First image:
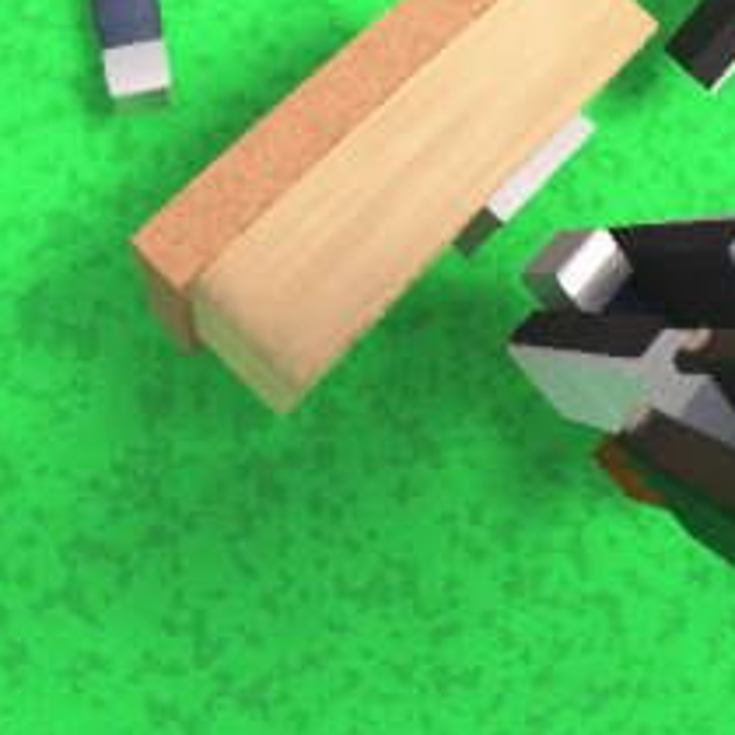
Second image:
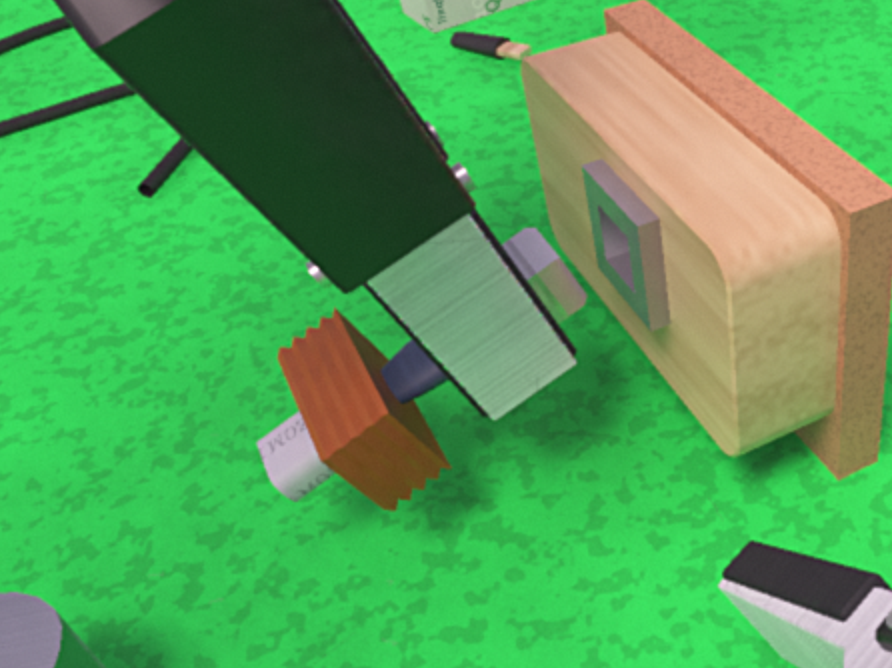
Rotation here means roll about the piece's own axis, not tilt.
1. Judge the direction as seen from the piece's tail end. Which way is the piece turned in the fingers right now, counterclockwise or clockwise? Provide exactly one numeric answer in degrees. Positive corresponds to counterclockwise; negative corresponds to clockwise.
0
